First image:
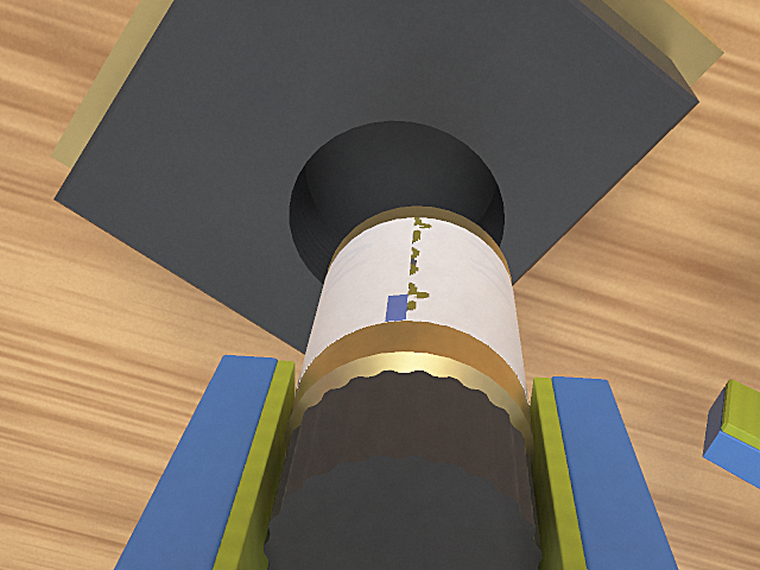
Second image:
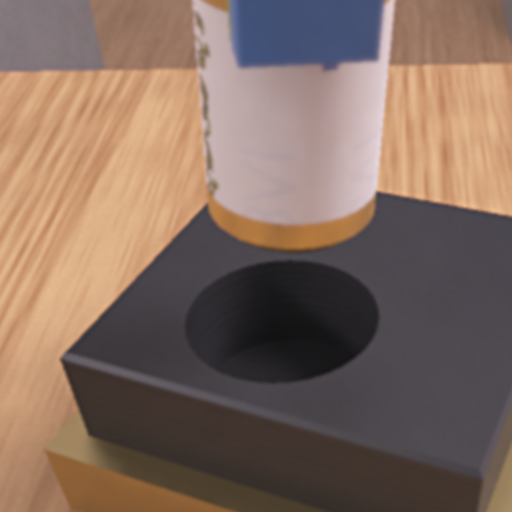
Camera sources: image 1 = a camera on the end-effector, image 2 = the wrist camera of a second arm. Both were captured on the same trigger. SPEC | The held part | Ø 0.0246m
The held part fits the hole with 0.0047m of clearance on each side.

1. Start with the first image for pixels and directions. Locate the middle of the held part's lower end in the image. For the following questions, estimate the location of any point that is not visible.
(418, 284)

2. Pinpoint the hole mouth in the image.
(396, 222)

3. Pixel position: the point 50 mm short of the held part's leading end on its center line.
(401, 561)

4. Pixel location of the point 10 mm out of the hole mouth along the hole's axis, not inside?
(392, 254)

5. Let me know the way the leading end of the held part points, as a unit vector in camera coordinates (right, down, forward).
[0.07, -0.47, 0.88]

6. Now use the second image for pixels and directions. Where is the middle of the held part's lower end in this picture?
(291, 215)

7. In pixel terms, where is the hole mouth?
(281, 316)

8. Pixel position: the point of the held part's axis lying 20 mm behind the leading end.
(292, 77)

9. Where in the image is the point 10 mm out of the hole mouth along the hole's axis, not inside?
(277, 268)

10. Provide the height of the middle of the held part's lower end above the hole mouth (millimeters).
21.7 mm

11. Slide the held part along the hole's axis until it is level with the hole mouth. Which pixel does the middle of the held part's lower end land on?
(299, 328)

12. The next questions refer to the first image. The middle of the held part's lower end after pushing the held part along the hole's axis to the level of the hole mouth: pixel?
(422, 210)

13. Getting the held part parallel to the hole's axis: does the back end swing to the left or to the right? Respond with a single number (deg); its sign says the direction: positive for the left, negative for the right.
-0.5

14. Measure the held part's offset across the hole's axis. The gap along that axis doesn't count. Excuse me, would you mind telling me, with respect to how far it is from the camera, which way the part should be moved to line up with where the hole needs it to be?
Farther from the camera

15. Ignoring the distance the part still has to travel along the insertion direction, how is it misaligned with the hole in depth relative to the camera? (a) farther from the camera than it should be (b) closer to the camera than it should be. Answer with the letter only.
b

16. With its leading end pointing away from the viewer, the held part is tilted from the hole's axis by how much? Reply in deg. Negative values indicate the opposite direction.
4.5

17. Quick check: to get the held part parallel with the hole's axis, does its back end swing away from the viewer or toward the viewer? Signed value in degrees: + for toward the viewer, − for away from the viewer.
-4.5
